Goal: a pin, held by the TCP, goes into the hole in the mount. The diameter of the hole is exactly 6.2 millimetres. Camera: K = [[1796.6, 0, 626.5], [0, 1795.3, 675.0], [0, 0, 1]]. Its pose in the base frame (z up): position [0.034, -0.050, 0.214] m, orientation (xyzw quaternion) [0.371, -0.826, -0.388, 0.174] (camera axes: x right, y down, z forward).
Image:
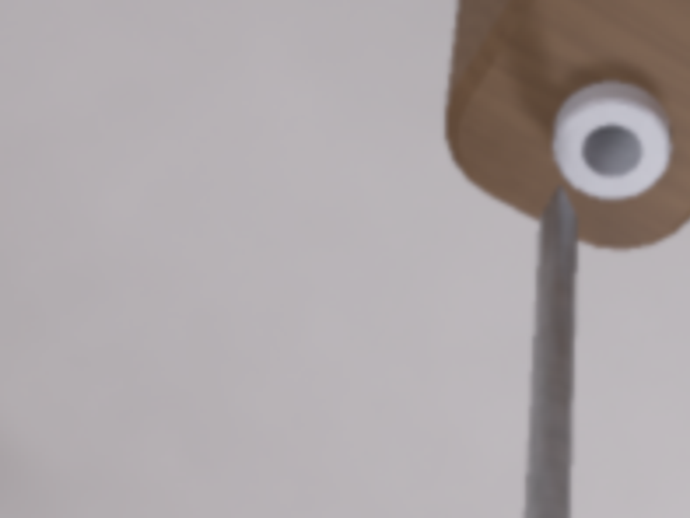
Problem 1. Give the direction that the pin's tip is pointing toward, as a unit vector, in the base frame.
[0.00, 0.00, -1.00]
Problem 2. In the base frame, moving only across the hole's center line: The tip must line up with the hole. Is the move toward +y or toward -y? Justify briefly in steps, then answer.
Move to the right ≈ 5.2 mm, along [-0.69, -0.72, 0.00]
Move further from the camera ≈ -4.4 mm, along [-0.72, 0.69, 0.00]
y: 5.2 × -0.72 + -4.4 × 0.69 = -6.8 mm
Answer: -y
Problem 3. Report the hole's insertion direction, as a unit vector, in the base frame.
[0.00, 0.00, -1.00]
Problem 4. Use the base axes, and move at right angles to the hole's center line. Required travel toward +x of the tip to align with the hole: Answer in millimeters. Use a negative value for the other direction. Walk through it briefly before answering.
Move to the right ≈ 5.2 mm, along [-0.69, -0.72, 0.00]
Move further from the camera ≈ -4.4 mm, along [-0.72, 0.69, 0.00]
x: 5.2 × -0.69 + -4.4 × -0.72 = -0.4 mm
Answer: -0.4
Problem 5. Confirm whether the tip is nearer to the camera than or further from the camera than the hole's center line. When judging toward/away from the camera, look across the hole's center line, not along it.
further
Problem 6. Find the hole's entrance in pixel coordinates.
[612, 151]
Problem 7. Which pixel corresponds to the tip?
[560, 187]
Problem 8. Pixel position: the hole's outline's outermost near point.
[613, 124]
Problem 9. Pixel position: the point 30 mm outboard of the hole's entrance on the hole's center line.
[610, 346]
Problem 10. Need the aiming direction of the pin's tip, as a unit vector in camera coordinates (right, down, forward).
[0.00, -0.77, 0.64]
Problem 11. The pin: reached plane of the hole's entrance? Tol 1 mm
yes
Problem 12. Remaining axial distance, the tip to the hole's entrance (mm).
0.2 mm
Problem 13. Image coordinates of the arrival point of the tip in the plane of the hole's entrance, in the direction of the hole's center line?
[560, 186]
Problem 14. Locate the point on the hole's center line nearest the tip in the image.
[612, 152]
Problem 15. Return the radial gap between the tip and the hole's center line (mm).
6.8
